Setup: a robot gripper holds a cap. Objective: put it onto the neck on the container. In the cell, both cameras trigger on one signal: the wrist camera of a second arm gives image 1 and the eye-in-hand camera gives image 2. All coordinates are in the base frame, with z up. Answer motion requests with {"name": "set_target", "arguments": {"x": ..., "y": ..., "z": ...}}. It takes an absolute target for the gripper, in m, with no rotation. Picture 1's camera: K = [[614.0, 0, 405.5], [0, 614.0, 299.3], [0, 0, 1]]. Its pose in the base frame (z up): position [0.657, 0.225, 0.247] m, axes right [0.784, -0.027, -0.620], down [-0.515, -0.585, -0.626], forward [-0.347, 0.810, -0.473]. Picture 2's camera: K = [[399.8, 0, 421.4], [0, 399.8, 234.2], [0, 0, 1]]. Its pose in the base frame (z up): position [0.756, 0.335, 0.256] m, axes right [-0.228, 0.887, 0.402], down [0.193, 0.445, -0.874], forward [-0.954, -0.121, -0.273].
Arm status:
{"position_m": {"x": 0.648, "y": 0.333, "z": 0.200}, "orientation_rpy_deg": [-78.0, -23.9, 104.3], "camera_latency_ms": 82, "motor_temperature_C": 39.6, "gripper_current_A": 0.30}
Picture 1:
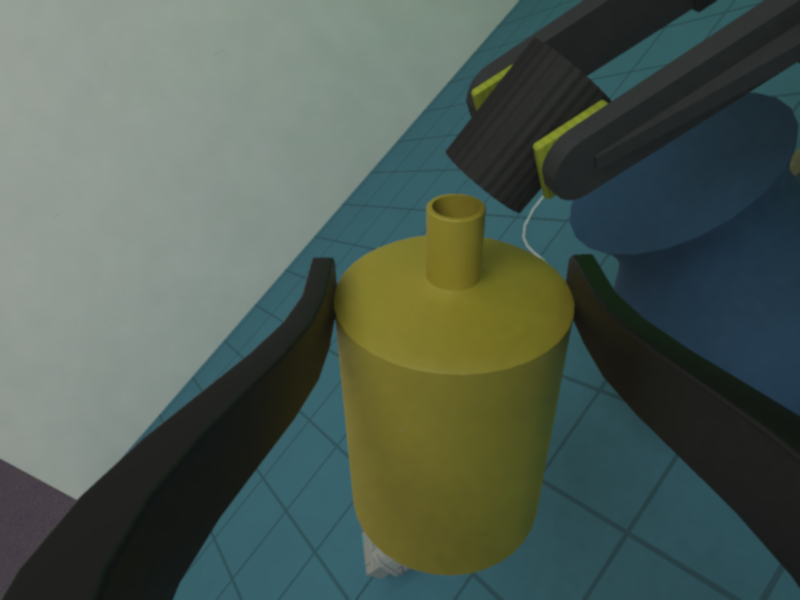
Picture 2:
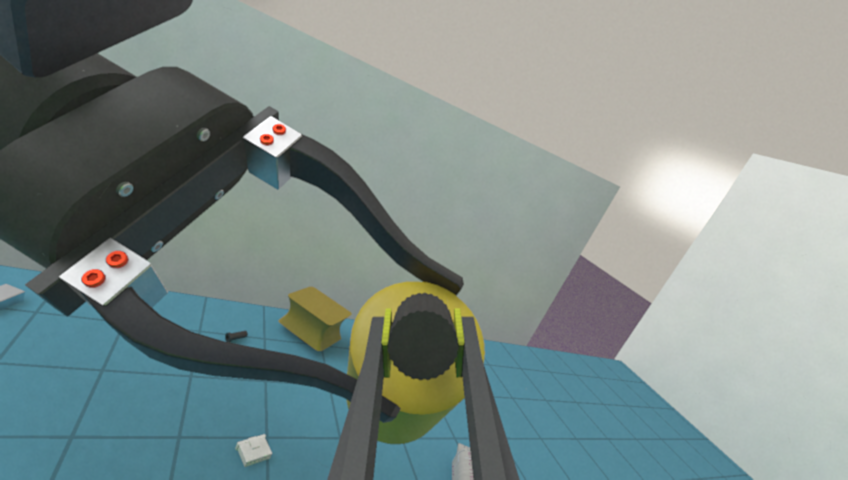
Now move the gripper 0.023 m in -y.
{"name": "set_target", "arguments": {"x": 0.648, "y": 0.310, "z": 0.200}}
